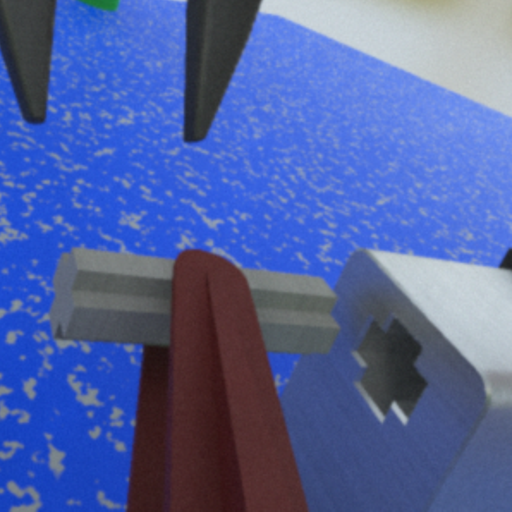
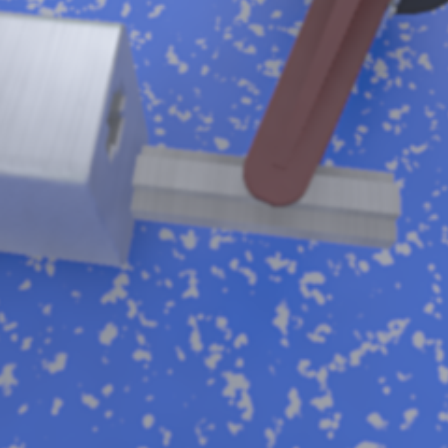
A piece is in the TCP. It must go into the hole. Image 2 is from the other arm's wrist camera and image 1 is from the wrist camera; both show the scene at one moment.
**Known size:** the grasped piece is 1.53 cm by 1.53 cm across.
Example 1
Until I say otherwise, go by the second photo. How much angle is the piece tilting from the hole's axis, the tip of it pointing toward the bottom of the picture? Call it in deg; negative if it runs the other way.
0.0
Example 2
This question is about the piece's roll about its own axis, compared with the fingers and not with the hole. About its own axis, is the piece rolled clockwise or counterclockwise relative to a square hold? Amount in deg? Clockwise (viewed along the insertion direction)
0.0°
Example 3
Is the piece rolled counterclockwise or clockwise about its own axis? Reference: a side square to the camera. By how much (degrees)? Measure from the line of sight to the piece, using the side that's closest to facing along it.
20.1° clockwise
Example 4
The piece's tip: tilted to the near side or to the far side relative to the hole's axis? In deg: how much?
0.0°
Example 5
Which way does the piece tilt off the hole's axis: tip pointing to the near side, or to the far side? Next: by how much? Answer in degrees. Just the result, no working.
0.0°
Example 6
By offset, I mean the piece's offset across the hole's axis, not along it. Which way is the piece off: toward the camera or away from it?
Toward the camera, 5.0 mm.
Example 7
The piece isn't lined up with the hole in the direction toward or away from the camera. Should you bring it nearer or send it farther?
Farther
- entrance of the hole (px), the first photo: [386, 366]
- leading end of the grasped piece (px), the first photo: [316, 315]
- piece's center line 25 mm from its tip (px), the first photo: [217, 306]
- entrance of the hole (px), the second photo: [116, 119]
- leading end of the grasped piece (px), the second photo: [138, 181]
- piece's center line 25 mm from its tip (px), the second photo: [245, 194]
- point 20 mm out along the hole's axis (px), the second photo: [197, 128]
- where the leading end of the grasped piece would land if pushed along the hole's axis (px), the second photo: [104, 177]
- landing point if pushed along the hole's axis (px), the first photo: [345, 318]
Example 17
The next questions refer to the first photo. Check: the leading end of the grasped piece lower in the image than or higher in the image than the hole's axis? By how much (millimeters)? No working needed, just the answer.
8.8 mm higher
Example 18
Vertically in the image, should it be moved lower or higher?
Lower
